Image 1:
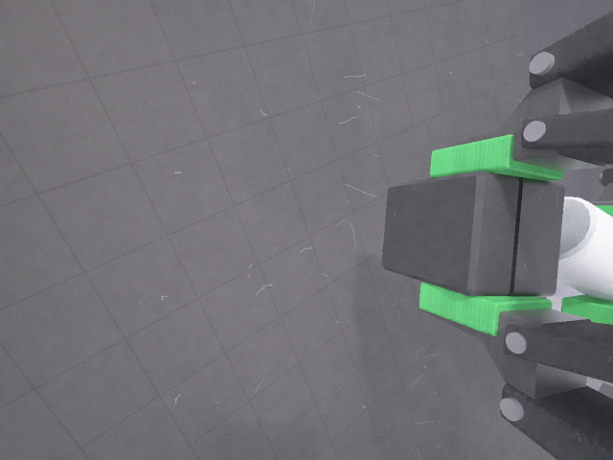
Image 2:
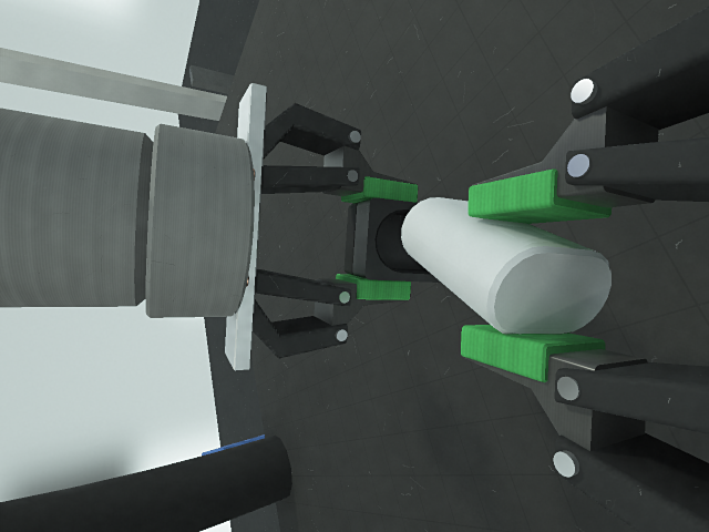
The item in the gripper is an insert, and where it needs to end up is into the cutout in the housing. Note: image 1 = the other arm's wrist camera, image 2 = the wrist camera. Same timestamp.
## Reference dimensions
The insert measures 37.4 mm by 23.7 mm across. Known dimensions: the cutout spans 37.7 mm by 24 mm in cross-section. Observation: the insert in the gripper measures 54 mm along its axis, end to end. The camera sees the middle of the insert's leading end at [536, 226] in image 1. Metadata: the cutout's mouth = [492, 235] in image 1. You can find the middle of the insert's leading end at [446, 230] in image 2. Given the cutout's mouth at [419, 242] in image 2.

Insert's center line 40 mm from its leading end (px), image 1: [604, 264]
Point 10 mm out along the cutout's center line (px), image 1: [514, 236]
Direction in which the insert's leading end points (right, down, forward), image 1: [-0.88, -0.38, -0.30]
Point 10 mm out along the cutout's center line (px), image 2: [431, 242]
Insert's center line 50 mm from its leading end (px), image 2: [545, 289]
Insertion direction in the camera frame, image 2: [-0.33, -0.05, 0.94]
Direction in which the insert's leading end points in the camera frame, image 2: [-0.30, -0.36, 0.88]
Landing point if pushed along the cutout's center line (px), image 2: [420, 231]
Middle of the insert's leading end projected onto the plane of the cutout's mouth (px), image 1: [493, 222]

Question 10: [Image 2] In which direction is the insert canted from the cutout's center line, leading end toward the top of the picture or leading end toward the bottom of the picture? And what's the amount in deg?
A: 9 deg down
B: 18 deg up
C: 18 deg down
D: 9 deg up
B

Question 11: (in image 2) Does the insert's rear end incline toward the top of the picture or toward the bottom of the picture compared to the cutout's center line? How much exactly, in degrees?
Down, 18 deg

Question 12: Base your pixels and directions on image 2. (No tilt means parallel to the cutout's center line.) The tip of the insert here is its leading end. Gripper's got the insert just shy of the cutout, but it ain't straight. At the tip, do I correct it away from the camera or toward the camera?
Toward

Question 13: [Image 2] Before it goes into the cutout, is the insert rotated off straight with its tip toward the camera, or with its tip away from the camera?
It's rotated with its tip away from the camera.

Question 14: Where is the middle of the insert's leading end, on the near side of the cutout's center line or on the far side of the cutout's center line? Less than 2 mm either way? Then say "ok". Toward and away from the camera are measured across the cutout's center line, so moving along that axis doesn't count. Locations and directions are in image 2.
ok

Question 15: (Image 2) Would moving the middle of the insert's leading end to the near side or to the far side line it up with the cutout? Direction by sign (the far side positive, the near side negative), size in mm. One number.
-0.5
